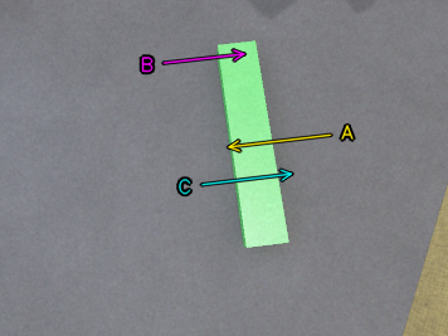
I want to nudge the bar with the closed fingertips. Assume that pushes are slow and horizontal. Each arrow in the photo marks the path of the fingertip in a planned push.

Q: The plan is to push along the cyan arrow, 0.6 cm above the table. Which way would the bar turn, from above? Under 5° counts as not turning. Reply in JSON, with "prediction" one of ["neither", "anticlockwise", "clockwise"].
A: {"prediction": "anticlockwise"}

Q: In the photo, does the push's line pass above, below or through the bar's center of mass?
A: Below it

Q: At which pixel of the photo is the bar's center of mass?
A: (249, 140)

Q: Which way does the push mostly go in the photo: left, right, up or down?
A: right

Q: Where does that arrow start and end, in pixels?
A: From (202, 184) to (291, 173)
